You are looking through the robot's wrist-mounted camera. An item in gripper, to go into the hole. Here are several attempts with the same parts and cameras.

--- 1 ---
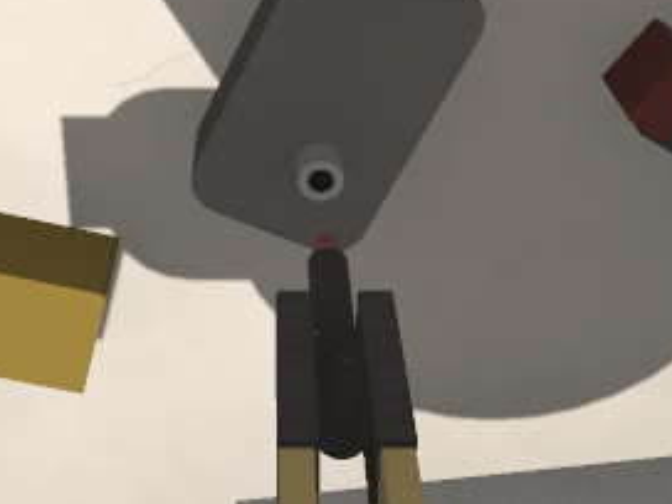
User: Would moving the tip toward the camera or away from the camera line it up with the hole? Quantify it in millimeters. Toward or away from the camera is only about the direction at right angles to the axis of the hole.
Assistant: 0.0 mm
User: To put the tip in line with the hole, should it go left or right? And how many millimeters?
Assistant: 0.0 mm
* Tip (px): (326, 243)

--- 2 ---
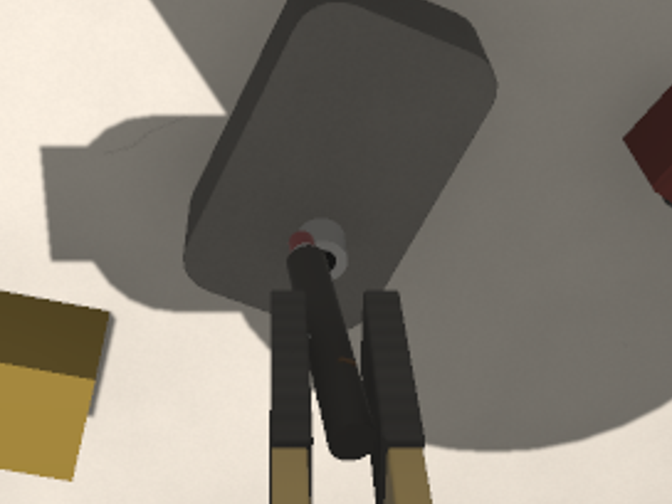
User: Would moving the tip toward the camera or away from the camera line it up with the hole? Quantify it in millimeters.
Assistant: Away, 5.6 mm
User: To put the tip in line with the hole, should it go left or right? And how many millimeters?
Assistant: Right, 3.2 mm
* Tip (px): (300, 240)

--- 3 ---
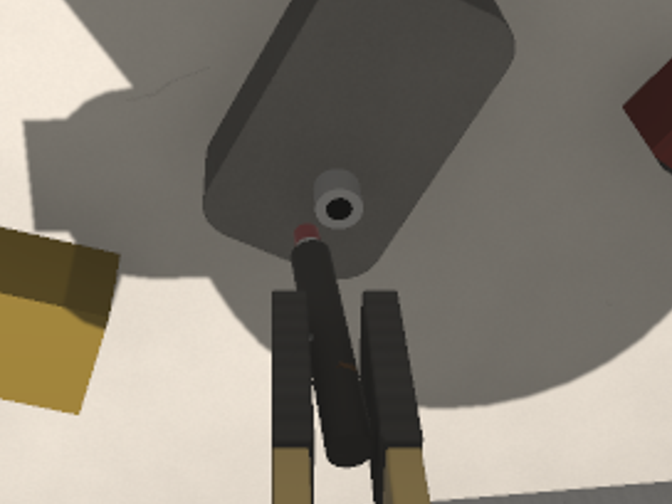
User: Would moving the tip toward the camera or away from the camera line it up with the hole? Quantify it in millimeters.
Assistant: Away, 4.4 mm
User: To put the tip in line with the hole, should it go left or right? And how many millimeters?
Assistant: Right, 5.7 mm
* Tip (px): (305, 232)

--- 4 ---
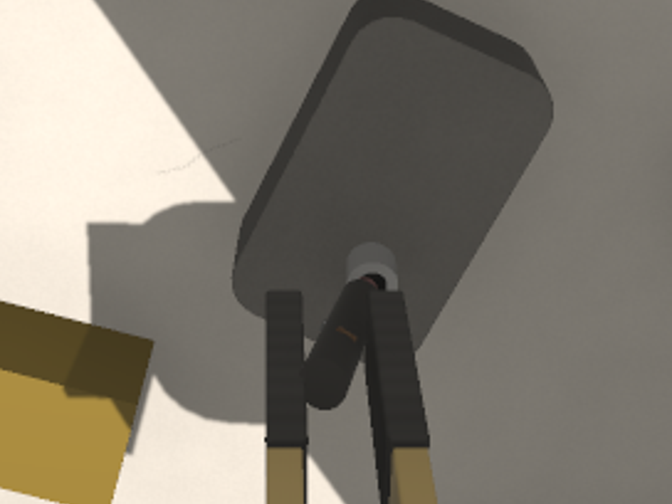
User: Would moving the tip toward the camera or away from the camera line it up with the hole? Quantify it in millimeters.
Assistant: Toward, 0.3 mm
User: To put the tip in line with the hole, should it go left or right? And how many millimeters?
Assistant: Right, 1.3 mm
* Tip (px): (364, 290)

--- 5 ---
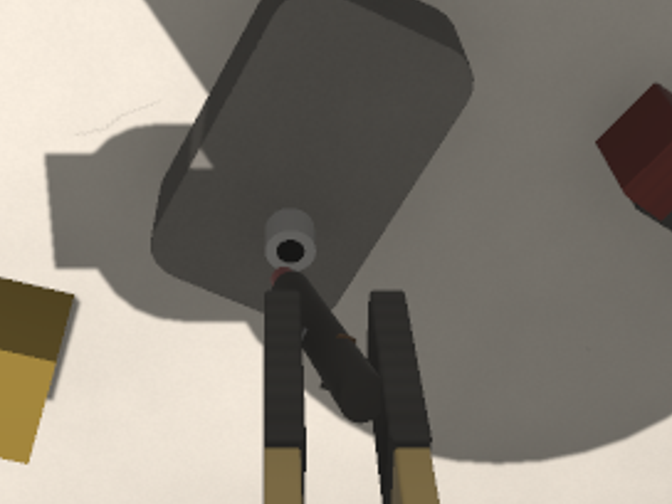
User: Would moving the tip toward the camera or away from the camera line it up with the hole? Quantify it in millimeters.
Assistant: Toward, 2.6 mm
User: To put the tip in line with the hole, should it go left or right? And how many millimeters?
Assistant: Right, 1.3 mm
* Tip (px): (282, 278)

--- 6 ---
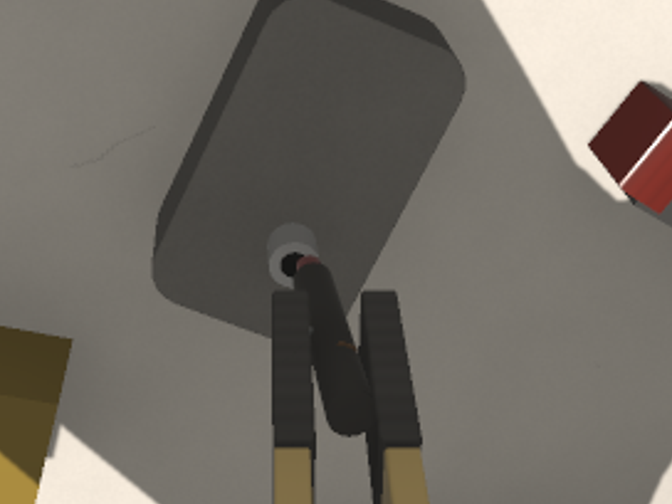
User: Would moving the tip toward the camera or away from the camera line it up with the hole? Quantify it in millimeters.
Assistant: Toward, 0.4 mm
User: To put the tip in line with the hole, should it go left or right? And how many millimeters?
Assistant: Left, 2.2 mm
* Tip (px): (308, 266)

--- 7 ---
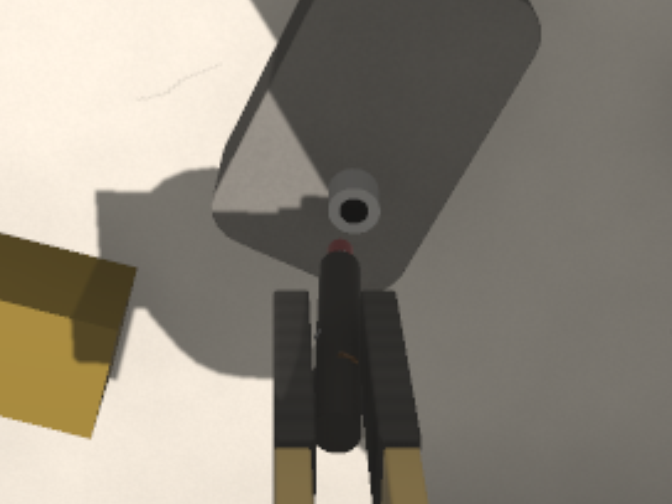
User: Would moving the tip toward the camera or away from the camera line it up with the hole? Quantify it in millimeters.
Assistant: Toward, 6.7 mm
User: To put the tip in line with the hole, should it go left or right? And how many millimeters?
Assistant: Right, 2.2 mm
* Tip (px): (340, 249)

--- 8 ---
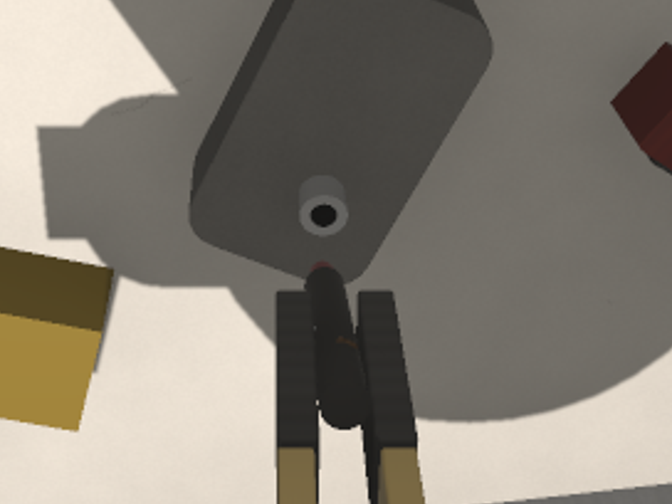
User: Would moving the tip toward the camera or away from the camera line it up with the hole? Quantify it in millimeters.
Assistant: Toward, 2.8 mm
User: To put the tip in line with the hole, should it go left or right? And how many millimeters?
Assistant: Right, 1.1 mm
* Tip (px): (322, 272)
